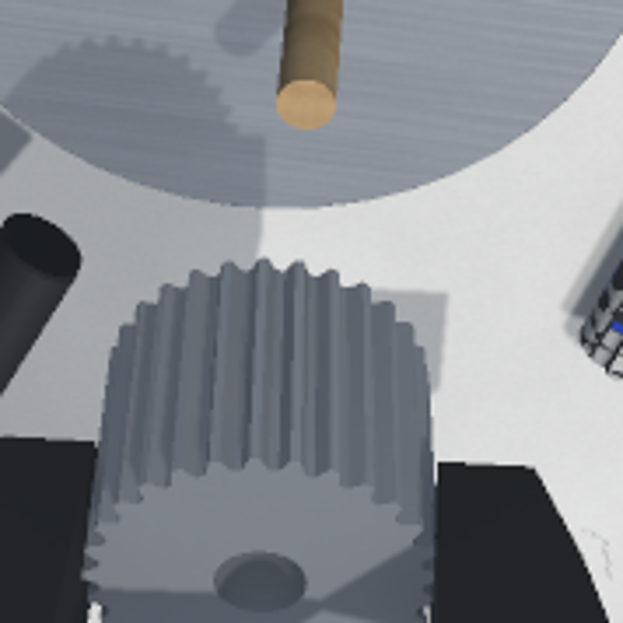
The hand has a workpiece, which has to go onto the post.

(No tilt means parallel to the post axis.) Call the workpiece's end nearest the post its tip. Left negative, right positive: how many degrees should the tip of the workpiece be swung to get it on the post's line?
2°

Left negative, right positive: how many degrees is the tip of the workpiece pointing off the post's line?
-2°

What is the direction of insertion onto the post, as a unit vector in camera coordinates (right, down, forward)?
[0.09, -0.69, 0.71]

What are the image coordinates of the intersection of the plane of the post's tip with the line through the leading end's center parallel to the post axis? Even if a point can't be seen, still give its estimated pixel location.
x=296, y=90

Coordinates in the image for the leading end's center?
x=267, y=381

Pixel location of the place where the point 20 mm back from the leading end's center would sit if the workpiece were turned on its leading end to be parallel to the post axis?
x=249, y=569

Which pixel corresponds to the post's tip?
x=305, y=105

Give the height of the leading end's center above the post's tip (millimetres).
40.6 mm

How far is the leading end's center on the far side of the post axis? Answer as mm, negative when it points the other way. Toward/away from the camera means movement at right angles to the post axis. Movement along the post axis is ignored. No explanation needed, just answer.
-1.6

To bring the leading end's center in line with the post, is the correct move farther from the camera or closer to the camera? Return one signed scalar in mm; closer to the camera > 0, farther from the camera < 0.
-1.6
